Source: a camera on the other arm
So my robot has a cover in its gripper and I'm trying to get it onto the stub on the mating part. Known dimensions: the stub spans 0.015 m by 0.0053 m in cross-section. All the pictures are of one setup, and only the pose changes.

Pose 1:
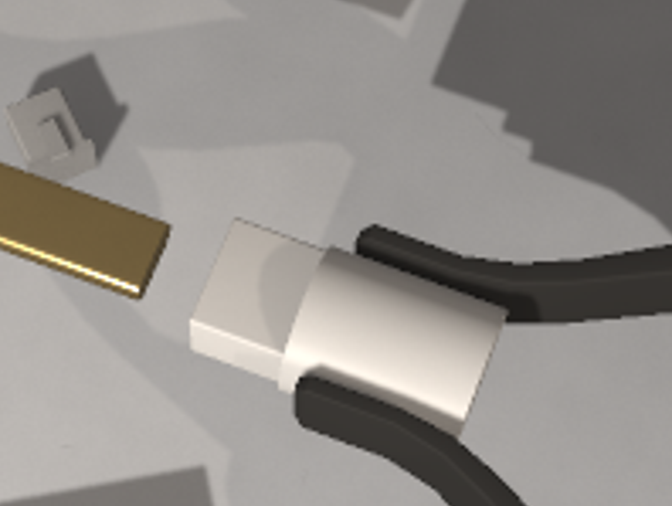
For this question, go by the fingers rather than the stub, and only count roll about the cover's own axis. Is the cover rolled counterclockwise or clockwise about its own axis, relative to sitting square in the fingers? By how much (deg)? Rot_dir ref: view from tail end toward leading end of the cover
0°
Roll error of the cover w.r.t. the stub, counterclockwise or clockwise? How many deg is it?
0°

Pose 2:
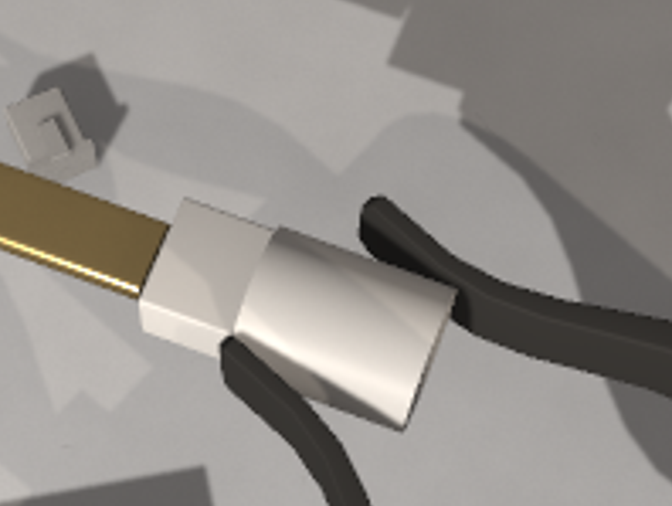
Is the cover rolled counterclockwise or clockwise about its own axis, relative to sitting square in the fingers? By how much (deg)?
clockwise, 1°
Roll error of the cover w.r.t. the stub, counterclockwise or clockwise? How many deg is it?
0°

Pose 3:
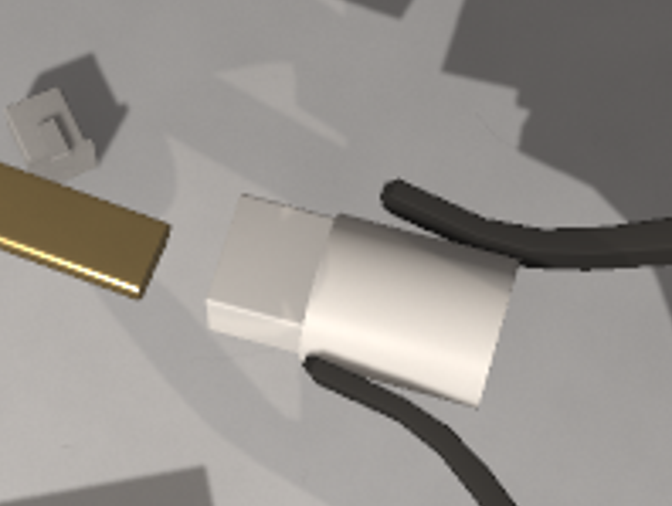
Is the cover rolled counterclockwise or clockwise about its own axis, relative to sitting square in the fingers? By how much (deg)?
clockwise, 18°
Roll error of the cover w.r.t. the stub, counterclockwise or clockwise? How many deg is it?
counterclockwise, 2°

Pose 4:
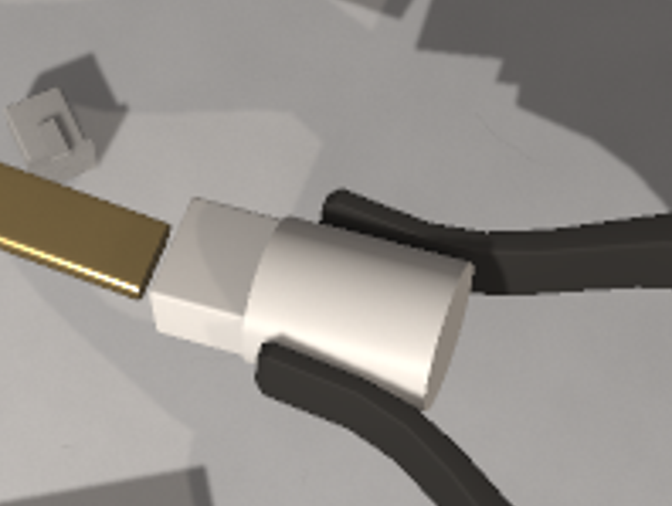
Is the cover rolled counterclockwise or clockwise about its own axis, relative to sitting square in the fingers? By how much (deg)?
clockwise, 7°
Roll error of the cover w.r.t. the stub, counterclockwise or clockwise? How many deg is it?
clockwise, 7°

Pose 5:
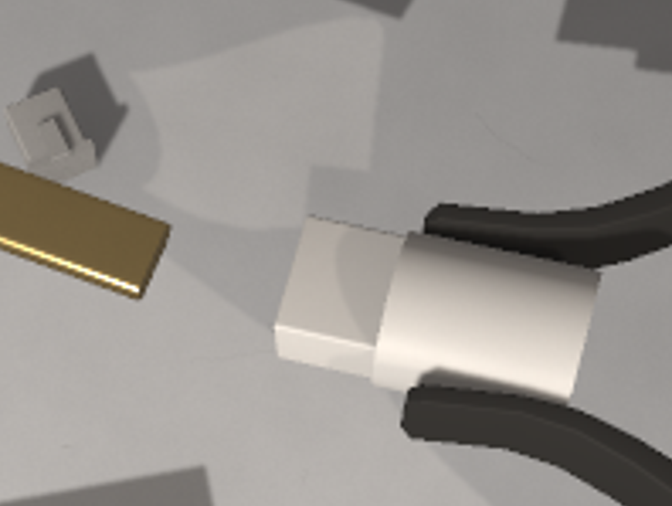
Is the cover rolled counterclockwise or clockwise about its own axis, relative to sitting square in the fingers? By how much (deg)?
clockwise, 1°
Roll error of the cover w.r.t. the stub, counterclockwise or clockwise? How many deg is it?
0°

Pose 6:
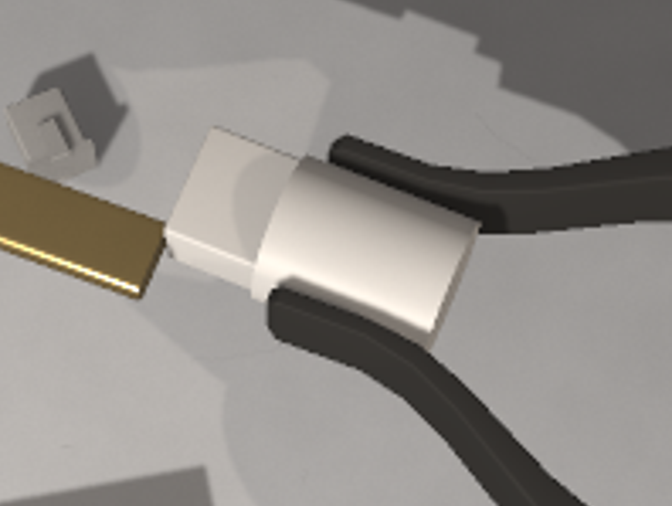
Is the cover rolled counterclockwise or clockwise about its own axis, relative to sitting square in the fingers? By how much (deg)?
counterclockwise, 3°
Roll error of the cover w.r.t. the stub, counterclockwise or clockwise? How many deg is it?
counterclockwise, 5°

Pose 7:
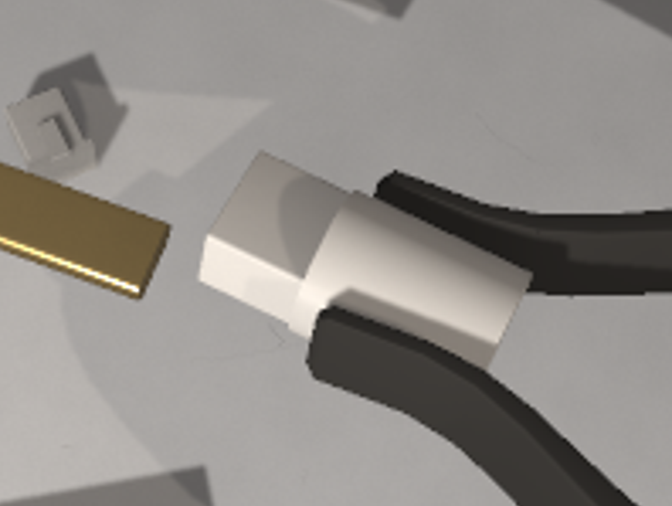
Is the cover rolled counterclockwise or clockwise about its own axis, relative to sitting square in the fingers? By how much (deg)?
0°
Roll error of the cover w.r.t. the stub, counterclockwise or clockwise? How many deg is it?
clockwise, 14°

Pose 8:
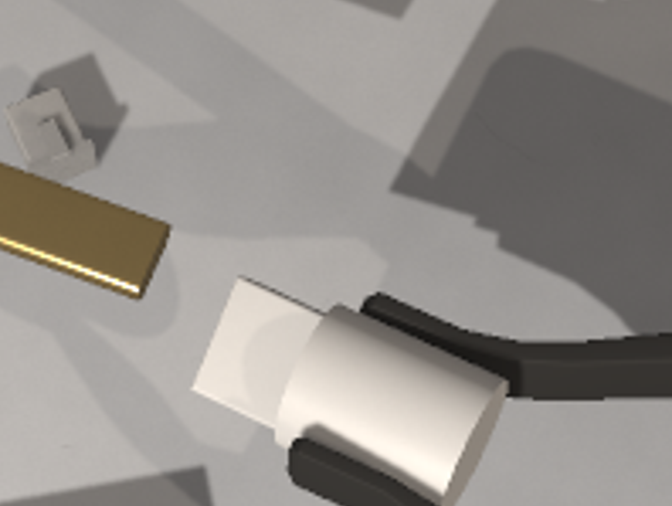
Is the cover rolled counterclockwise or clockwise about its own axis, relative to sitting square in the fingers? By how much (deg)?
counterclockwise, 26°
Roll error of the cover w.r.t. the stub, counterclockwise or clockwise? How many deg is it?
counterclockwise, 26°
